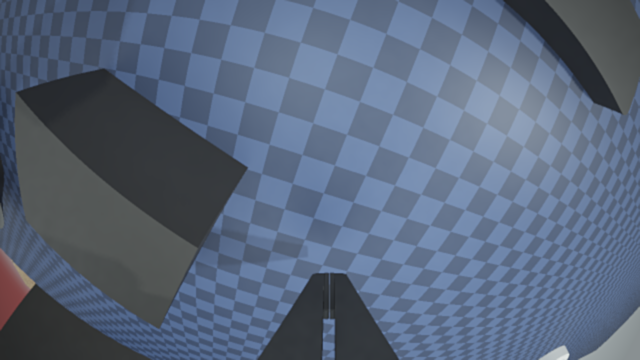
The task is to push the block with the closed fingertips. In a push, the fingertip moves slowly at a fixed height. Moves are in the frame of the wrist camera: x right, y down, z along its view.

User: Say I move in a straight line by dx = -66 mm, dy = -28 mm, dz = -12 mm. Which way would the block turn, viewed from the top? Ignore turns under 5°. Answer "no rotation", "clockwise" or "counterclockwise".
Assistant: no rotation

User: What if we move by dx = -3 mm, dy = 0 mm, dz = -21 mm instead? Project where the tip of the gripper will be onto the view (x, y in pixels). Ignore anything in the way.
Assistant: (322, 301)

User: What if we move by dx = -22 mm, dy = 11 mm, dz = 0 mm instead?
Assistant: (272, 300)

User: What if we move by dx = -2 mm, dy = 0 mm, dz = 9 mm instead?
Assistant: (322, 269)

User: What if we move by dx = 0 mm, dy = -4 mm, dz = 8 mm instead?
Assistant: (328, 261)

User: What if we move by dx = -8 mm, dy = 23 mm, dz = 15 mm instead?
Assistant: (309, 311)

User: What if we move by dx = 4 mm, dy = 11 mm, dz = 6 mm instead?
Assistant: (339, 296)
